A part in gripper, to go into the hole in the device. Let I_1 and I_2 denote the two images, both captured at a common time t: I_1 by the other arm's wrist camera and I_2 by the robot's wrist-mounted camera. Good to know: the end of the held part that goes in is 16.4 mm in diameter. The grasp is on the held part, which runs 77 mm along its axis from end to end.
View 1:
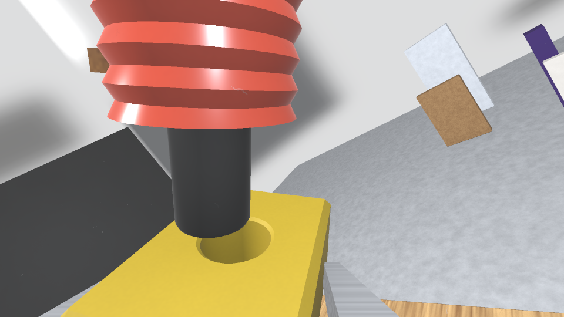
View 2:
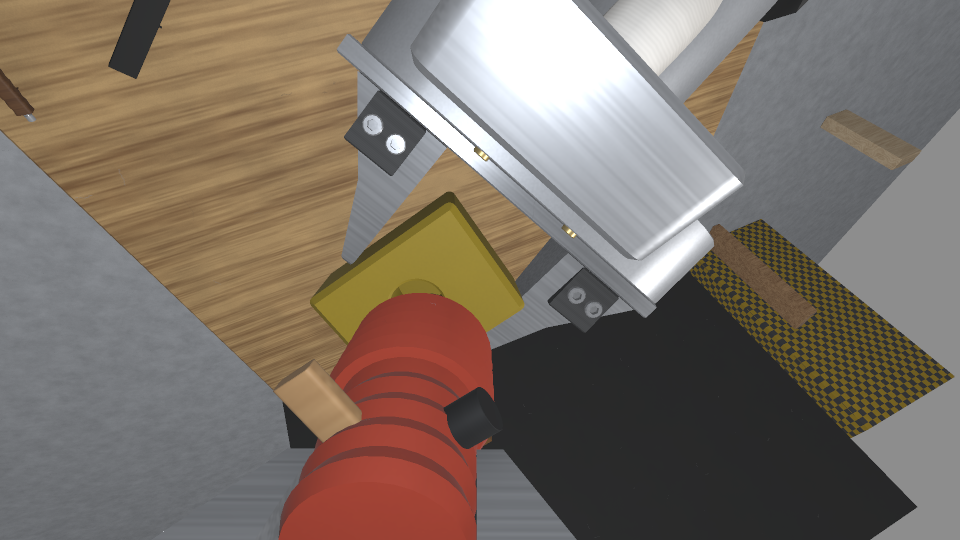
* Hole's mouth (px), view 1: (236, 236)
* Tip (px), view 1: (213, 218)
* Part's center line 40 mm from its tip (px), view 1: (207, 23)
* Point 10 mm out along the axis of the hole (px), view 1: (233, 199)
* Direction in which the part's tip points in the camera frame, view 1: [-0.05, 0.96, 0.29]
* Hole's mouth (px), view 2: (416, 306)
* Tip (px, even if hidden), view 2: (431, 318)
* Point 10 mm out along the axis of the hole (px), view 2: (414, 320)
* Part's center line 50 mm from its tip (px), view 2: (405, 427)
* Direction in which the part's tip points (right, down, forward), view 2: [-0.01, -0.31, 0.95]
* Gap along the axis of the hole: 6.7 mm
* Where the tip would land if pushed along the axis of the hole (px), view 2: (432, 309)
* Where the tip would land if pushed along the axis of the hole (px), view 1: (216, 242)
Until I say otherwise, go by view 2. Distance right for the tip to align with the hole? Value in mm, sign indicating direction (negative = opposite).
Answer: -4.9
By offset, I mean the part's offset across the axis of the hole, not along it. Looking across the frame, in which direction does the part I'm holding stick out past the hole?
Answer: To the right.
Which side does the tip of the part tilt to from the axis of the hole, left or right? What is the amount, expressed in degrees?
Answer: Right, 4 degrees
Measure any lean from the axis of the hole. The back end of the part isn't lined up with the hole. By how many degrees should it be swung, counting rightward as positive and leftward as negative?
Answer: +4°
